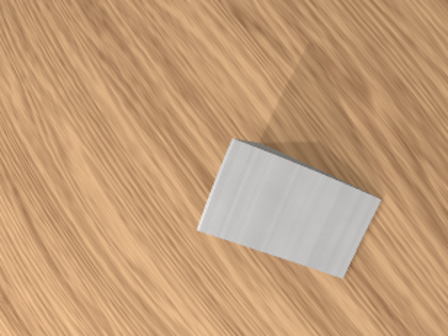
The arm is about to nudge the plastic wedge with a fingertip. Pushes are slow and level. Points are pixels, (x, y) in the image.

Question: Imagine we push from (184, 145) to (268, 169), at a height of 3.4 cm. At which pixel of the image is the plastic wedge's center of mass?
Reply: (276, 202)

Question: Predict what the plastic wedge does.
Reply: It slides, and turns clockwise by about 25° (seen from above).
